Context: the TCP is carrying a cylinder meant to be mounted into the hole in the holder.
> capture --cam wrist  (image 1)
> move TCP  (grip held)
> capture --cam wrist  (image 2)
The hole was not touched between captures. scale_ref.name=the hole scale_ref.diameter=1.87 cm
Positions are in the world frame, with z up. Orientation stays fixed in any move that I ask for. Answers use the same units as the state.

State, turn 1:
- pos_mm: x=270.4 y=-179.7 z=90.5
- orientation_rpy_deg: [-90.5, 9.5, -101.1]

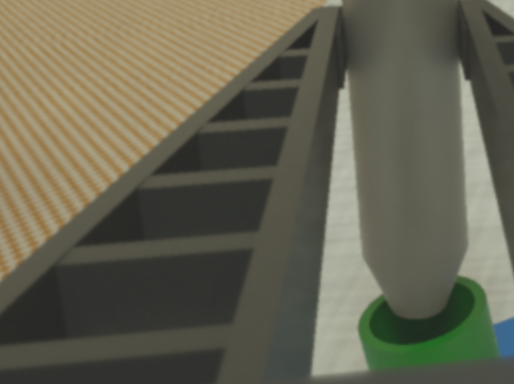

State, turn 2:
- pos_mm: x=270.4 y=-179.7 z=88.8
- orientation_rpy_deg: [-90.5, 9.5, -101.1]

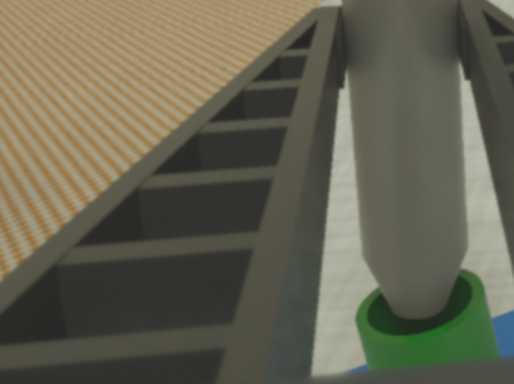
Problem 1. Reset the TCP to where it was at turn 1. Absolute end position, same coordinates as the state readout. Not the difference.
x=270.4 y=-179.7 z=90.5
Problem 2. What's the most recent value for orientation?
[-90.5, 9.5, -101.1]
